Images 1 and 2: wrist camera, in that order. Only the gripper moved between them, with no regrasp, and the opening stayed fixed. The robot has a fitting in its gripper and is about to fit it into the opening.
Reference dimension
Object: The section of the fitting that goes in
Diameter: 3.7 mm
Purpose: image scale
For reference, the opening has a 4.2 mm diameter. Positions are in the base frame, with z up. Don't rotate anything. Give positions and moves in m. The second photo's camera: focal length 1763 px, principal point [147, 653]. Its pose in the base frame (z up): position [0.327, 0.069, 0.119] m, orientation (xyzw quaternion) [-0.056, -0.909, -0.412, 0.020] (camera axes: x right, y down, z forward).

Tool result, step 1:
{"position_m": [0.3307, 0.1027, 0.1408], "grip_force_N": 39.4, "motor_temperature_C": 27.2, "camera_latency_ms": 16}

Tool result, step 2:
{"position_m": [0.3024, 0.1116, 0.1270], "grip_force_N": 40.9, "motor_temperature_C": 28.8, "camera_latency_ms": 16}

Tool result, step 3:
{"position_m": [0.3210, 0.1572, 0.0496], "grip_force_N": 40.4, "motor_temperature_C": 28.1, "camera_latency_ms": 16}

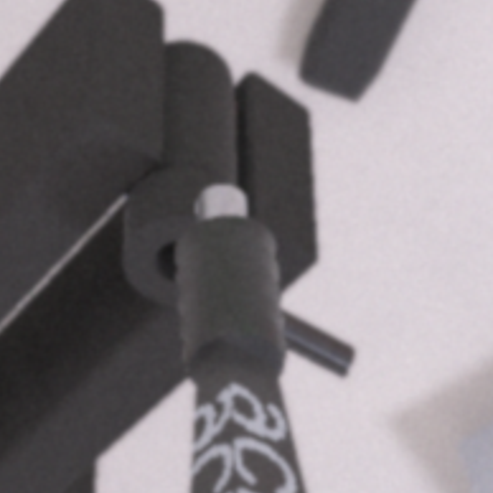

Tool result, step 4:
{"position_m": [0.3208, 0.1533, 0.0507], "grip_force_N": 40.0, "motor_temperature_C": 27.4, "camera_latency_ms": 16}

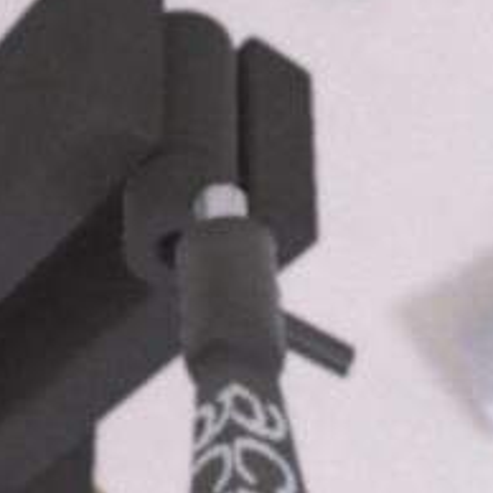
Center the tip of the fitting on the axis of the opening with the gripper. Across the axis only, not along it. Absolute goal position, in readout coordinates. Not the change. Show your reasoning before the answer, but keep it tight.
Now at [0.3208, 0.1533, 0.0507]
Move by [0.0034, 0.0085, -0.0017]
x: 0.3208 + 0.0034 = 0.3242
y: 0.1533 + 0.0085 = 0.1618
z: 0.0507 - 0.0017 = 0.0490
Answer: [0.3242, 0.1618, 0.0490]

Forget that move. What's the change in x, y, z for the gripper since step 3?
[-0.0002, -0.0039, 0.0011]
